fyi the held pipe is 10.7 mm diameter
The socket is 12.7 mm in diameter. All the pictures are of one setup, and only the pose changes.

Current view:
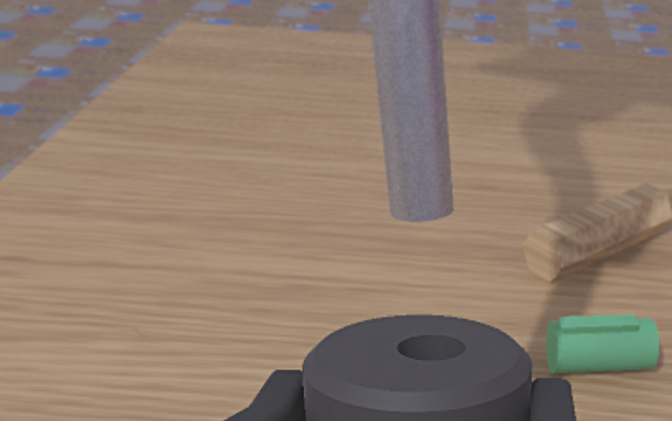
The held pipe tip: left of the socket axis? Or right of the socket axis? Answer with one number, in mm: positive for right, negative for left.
-1.5
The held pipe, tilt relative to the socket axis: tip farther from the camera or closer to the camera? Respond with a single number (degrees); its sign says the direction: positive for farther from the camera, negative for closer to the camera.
5
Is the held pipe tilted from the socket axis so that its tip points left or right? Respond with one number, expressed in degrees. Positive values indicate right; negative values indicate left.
4
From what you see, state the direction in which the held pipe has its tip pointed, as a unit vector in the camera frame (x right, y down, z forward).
[0.05, 0.87, 0.49]

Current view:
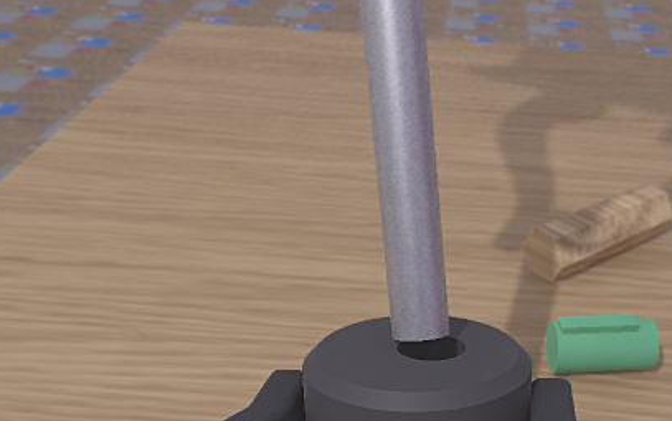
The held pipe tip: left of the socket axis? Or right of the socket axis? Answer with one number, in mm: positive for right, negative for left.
-1.9
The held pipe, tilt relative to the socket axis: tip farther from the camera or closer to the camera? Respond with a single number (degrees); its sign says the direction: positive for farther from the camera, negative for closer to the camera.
-10
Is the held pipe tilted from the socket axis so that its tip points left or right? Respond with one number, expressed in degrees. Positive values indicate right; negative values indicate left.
4
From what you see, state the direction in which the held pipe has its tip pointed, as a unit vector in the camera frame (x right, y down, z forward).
[0.07, 0.97, 0.24]

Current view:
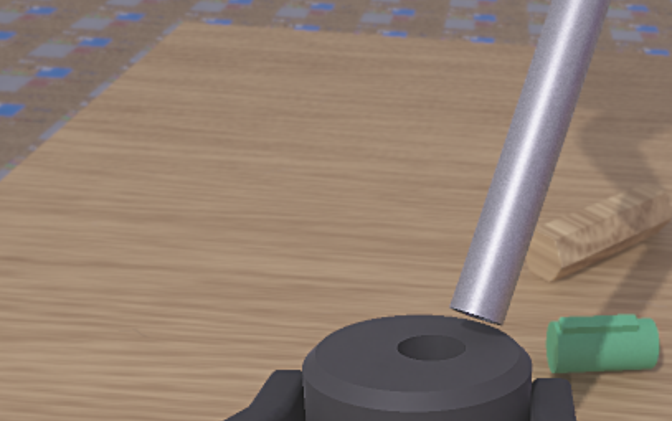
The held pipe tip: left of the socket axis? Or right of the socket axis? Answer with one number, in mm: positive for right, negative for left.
8.3
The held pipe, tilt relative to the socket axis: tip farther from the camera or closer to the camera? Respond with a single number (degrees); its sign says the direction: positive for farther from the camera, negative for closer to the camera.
-23
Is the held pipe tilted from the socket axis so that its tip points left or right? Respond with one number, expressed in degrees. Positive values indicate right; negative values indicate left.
-18
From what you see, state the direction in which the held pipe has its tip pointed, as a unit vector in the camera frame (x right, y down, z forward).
[-0.32, 0.95, 0.00]

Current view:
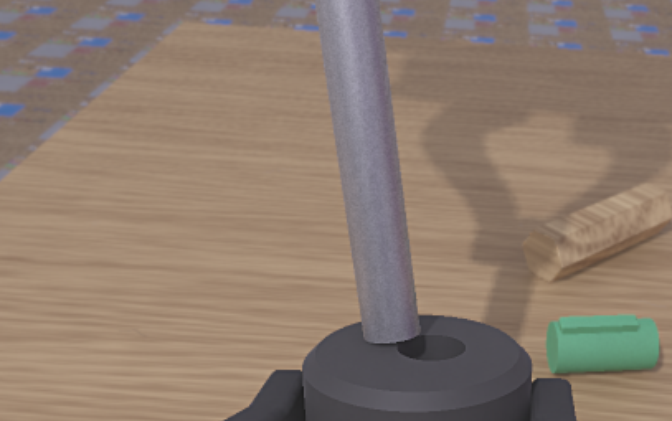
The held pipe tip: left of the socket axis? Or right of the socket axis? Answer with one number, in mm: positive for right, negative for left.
-7.3
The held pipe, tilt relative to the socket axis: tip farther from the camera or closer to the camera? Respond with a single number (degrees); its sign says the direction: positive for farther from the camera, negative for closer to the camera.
-5
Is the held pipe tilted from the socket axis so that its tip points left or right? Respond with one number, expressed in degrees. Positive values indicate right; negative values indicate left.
6
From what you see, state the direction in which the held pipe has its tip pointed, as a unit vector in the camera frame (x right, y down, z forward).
[0.09, 0.94, 0.34]

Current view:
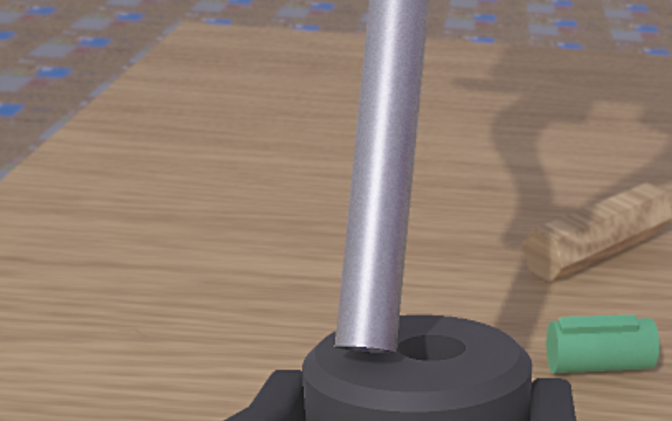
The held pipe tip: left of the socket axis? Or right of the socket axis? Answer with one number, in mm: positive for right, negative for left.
-11.8
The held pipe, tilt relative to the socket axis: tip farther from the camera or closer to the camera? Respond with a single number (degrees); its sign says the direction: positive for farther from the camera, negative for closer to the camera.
-27
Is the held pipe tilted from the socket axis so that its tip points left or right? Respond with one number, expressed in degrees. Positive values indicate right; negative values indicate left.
-7
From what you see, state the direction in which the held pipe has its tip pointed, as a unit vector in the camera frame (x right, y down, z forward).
[-0.09, 0.99, -0.07]

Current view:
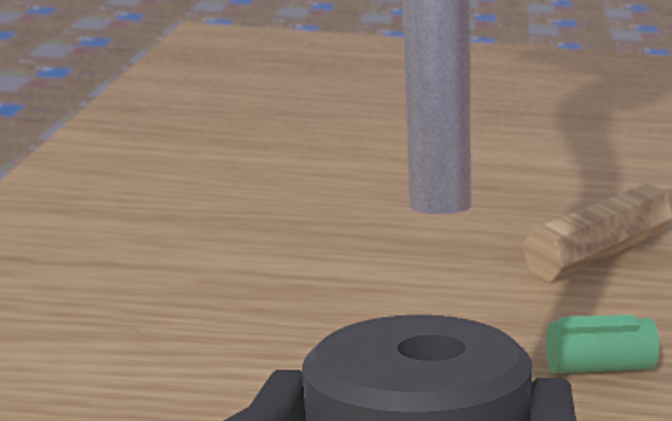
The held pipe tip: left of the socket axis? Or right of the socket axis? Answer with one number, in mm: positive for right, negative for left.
1.6
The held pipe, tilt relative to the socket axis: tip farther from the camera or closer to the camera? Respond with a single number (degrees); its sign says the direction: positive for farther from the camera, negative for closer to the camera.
2
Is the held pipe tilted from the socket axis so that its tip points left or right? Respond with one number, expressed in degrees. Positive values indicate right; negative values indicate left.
1
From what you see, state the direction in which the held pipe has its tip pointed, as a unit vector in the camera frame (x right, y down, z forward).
[0.00, 0.90, 0.43]

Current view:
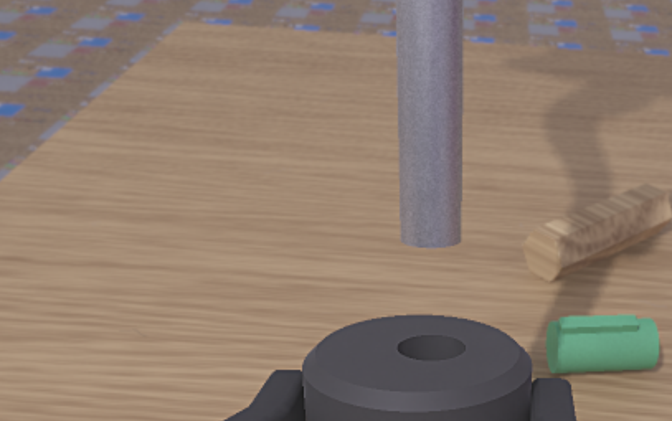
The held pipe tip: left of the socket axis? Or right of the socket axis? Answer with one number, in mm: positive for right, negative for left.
0.0
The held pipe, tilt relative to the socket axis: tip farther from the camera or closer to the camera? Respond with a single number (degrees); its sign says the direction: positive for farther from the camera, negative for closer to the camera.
0
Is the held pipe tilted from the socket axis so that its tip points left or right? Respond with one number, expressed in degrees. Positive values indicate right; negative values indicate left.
0
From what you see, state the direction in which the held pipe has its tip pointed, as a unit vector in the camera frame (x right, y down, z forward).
[-0.02, 0.91, 0.40]

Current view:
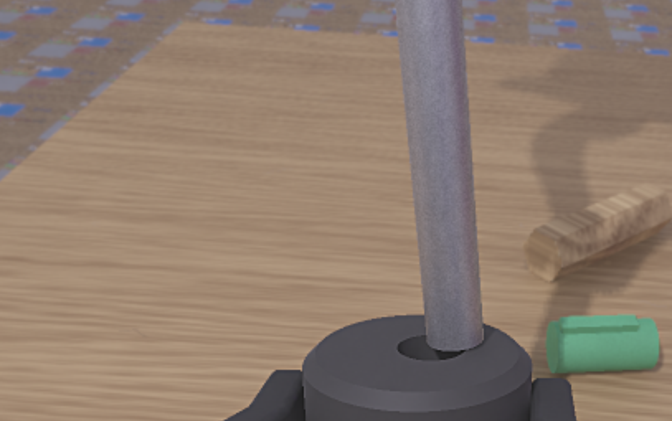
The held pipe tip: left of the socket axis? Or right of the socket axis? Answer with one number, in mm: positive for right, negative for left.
4.4
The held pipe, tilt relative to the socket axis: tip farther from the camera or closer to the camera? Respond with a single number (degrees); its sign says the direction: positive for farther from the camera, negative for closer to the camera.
2
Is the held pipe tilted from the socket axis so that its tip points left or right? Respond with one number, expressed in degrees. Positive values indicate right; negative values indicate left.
5
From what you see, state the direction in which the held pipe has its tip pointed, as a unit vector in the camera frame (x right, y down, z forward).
[0.06, 0.90, 0.43]
